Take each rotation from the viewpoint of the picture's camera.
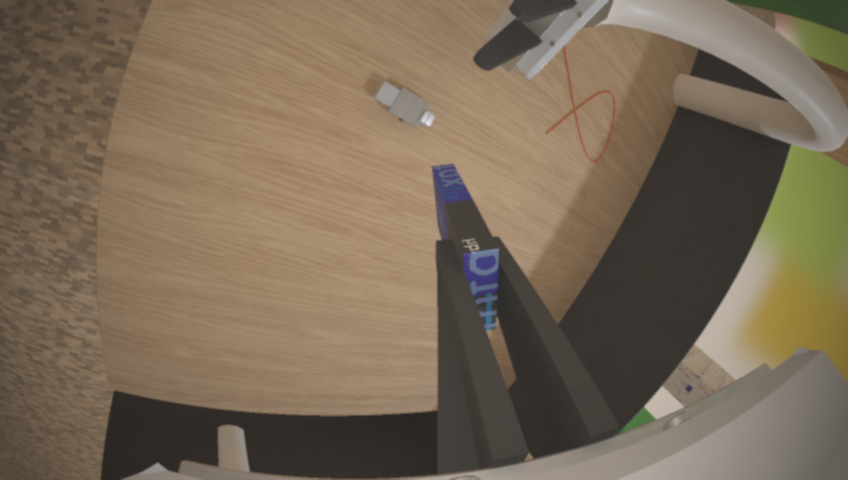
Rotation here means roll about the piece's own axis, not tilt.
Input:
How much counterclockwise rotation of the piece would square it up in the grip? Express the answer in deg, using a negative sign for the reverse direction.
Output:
-5
